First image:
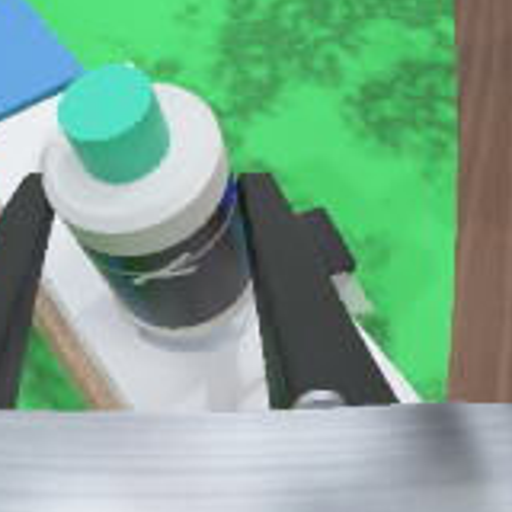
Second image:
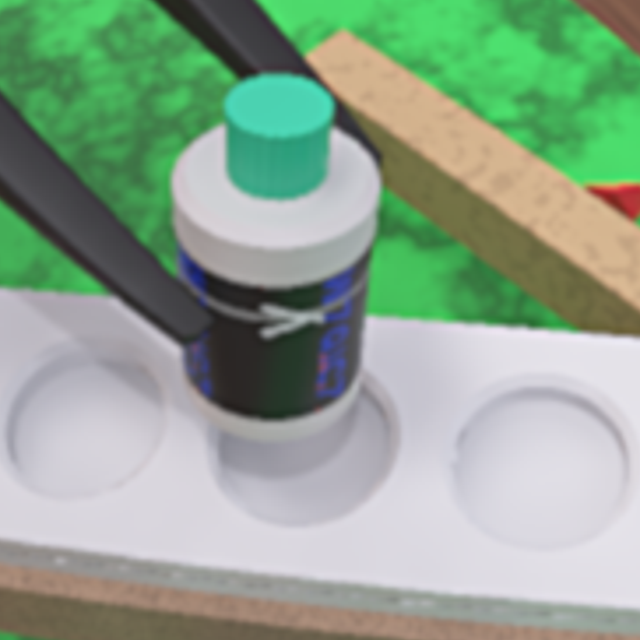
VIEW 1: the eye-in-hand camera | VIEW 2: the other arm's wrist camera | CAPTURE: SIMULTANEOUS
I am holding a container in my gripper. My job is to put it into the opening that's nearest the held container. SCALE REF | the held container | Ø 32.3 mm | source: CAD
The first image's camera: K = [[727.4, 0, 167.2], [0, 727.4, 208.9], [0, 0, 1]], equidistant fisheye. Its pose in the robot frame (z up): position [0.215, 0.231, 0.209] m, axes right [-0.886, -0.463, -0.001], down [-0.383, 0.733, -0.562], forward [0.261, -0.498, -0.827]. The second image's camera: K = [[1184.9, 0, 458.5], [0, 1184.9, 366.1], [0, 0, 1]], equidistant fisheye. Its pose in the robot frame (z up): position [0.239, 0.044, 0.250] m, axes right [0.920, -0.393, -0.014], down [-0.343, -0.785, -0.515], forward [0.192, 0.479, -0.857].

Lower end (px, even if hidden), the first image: (188, 275)
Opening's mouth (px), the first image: (189, 283)
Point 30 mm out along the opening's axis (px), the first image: (192, 216)
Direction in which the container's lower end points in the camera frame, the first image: [0.25, 0.53, 0.81]
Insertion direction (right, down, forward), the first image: [0.00, 0.56, 0.83]
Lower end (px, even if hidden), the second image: (271, 379)
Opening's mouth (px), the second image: (302, 436)
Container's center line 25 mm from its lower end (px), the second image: (273, 279)
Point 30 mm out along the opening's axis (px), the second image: (280, 354)
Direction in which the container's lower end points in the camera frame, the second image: [-0.13, 0.67, 0.73]
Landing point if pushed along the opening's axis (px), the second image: (282, 417)
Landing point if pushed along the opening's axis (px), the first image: (187, 304)
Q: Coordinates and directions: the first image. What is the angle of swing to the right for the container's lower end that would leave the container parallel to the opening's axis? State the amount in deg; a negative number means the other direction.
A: -14
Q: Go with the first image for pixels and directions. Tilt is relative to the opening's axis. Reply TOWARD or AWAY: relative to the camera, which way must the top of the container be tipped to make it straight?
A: AWAY
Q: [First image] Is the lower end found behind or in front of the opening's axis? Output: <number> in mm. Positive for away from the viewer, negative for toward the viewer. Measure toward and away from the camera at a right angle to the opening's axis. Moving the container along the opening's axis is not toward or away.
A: -5.9
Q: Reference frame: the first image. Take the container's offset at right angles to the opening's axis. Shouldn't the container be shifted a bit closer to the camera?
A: No
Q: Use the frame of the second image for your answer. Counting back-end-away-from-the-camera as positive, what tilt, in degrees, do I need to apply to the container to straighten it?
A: -9 degrees
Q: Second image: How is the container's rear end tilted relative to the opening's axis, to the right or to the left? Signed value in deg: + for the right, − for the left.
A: 11
